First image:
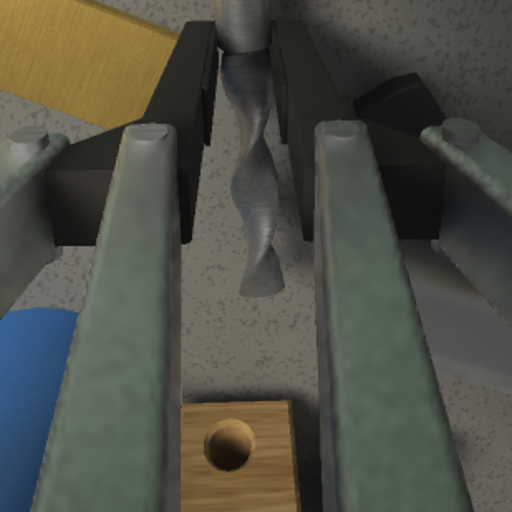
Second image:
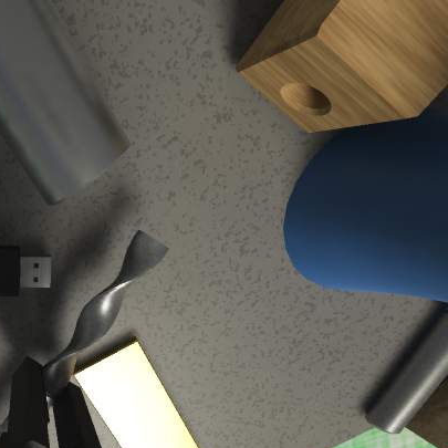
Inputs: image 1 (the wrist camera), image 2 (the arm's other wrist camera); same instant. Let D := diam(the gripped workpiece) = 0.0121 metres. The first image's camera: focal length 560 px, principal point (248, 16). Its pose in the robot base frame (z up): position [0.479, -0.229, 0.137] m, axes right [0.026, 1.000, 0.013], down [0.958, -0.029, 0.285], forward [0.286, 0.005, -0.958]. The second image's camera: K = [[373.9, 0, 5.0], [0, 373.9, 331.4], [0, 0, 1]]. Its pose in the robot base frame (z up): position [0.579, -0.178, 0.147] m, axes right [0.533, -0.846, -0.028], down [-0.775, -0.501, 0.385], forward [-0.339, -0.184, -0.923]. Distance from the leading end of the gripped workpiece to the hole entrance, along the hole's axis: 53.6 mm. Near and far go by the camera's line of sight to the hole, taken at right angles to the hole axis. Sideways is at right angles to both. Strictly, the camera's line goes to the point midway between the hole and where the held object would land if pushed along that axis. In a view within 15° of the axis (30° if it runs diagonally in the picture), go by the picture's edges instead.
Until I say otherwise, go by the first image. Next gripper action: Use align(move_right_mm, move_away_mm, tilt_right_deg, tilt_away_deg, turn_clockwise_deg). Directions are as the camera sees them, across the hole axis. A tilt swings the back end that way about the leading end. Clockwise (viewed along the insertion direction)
align(-10.3, 0.2, 2, 0, 0)

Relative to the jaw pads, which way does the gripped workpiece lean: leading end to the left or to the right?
right
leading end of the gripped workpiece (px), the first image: (261, 289)
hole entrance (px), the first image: (229, 444)
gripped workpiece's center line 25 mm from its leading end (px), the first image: (256, 205)
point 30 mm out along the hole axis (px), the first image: (225, 362)
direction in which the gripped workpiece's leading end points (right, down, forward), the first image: [0.06, 0.96, 0.28]
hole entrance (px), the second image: (305, 99)
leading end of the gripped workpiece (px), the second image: (154, 239)
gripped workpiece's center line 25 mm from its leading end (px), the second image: (109, 300)
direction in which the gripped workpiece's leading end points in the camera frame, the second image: [0.50, -0.79, -0.35]
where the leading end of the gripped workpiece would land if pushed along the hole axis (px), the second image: (279, 77)
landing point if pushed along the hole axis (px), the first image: (265, 442)

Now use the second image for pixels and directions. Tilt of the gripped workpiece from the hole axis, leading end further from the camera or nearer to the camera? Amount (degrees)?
1° nearer

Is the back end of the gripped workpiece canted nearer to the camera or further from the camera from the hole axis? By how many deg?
1° further
